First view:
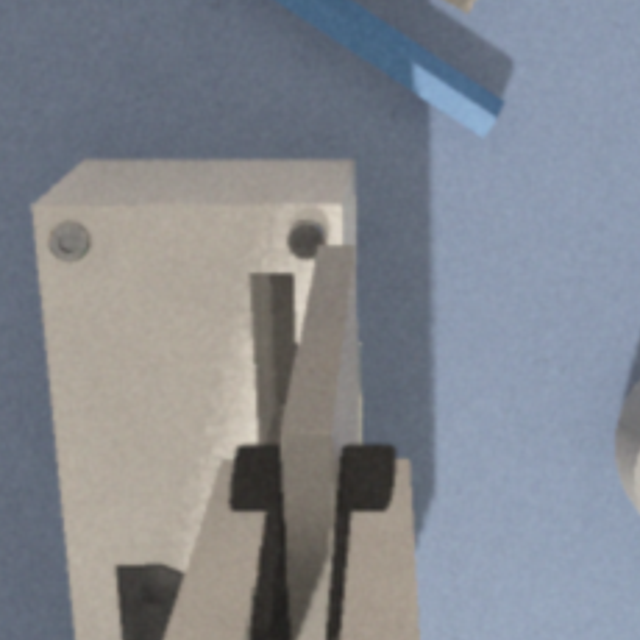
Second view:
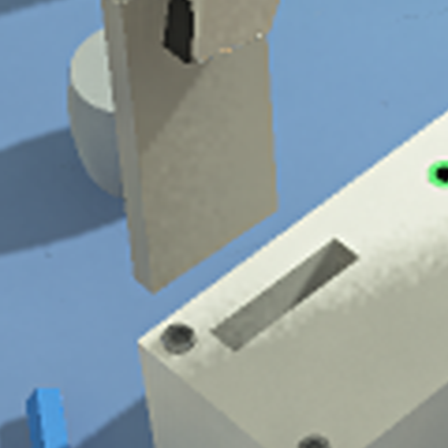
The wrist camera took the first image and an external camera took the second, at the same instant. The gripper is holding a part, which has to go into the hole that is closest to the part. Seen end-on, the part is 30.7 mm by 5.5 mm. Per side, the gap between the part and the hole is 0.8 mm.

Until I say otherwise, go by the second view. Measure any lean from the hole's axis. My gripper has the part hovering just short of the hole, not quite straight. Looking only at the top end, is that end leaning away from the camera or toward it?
Away from the camera.

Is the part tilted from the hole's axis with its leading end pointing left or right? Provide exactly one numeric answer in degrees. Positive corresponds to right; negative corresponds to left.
-2

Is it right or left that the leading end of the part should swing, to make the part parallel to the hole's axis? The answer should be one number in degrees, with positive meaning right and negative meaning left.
2

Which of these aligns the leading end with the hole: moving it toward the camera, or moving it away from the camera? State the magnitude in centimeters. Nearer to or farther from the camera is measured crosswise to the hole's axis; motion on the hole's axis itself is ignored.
Toward, 0.39 cm

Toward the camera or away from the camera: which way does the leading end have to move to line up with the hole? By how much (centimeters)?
Toward, 0.39 cm
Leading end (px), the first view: [339, 341]
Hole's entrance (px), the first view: [276, 369]
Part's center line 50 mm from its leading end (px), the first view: [321, 476]
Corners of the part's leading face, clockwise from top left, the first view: [318, 244], [355, 244], [359, 434], [324, 434]
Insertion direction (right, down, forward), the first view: [-0.02, -0.35, 0.94]
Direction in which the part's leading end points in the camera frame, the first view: [-0.03, -0.40, 0.92]
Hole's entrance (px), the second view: [285, 294]
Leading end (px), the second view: [206, 244]
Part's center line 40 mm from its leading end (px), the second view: [192, 90]
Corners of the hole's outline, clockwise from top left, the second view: [208, 331], [335, 237], [360, 257], [234, 352]
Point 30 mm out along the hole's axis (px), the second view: [274, 189]
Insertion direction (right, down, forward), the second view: [-0.01, 0.58, 0.81]
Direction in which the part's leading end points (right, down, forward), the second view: [-0.03, 0.62, 0.78]
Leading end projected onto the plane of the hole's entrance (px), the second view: [212, 286]
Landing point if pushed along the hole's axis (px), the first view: [344, 319]

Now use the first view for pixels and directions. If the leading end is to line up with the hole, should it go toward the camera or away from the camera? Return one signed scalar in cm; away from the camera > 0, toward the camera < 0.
1.13
